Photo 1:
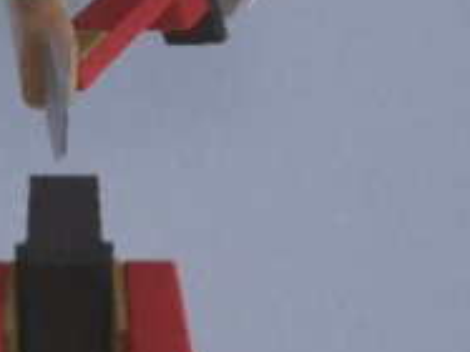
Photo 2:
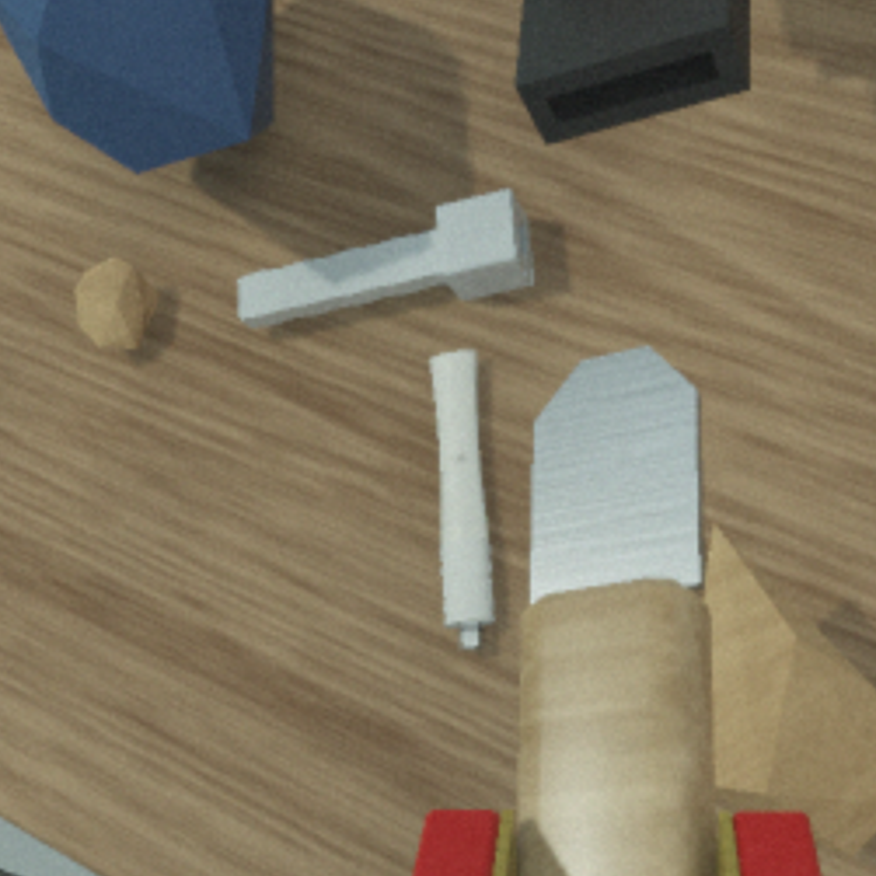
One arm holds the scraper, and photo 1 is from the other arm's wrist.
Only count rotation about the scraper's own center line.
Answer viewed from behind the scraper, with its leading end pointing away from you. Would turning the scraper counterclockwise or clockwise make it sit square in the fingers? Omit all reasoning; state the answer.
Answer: Clockwise
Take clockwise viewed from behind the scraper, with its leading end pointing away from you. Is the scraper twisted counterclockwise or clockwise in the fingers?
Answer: Counterclockwise
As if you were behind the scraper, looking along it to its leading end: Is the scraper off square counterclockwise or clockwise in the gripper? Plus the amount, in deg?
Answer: Counterclockwise, 22°
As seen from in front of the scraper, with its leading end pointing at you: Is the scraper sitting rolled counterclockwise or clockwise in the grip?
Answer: Clockwise
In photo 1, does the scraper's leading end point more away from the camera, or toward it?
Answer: Toward
